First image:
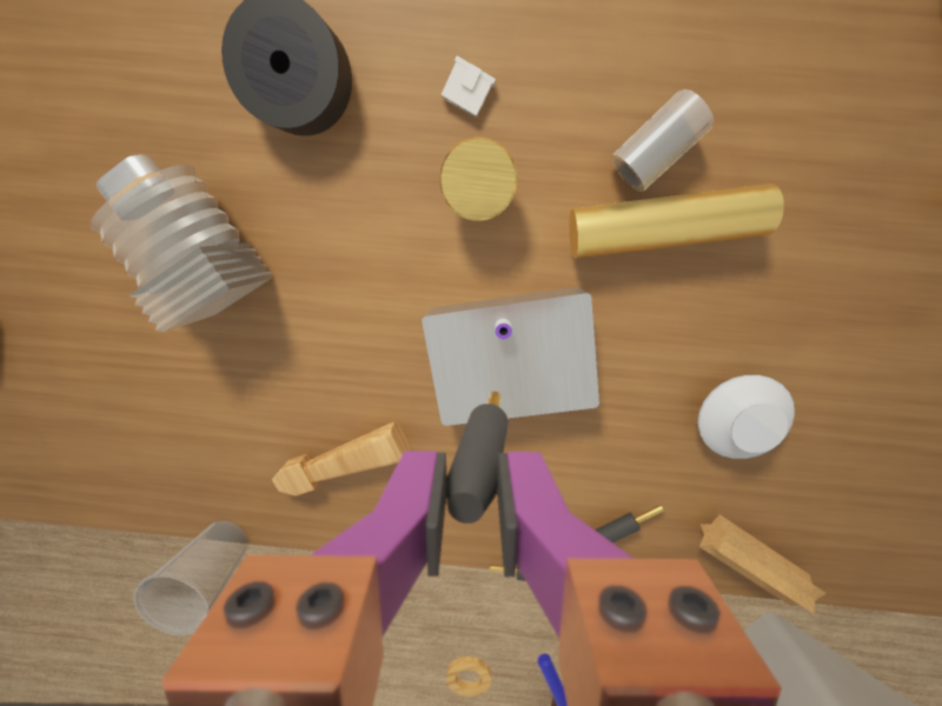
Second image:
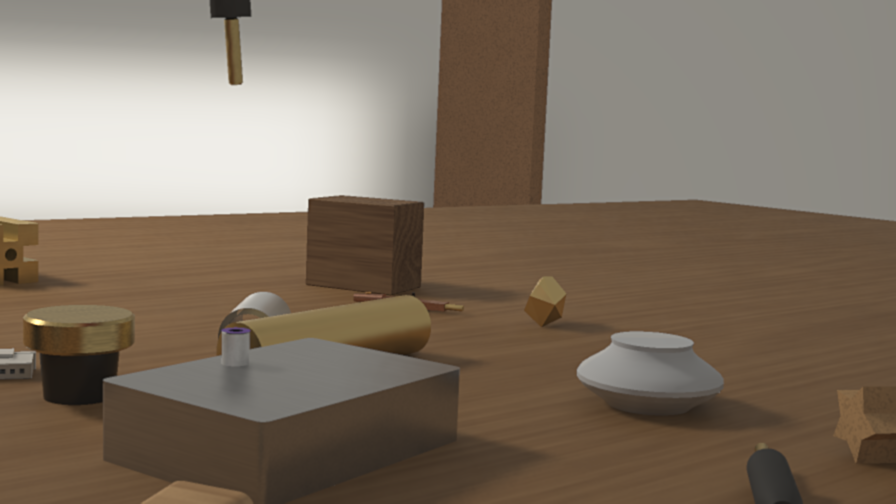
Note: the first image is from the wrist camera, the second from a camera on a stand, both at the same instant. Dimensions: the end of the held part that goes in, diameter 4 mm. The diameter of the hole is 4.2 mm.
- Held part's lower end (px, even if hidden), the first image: (495, 396)
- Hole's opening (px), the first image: (503, 331)
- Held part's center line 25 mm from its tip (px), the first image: (485, 433)
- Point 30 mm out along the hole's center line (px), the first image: (505, 349)
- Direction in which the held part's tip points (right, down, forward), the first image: [0.16, -0.29, 0.94]
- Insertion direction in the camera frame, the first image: [0.05, -0.30, 0.95]
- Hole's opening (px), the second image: (236, 330)
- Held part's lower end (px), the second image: (236, 85)
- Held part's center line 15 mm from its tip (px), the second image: (232, 28)
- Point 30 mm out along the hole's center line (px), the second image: (238, 225)
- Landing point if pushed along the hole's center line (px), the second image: (231, 334)
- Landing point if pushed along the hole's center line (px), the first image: (494, 338)
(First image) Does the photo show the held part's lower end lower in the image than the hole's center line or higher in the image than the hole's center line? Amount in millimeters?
3.6 mm lower
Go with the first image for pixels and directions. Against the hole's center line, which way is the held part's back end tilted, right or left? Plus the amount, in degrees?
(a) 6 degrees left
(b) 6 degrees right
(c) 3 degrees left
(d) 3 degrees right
a
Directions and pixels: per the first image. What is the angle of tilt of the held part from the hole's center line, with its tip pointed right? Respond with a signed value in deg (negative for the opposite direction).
6
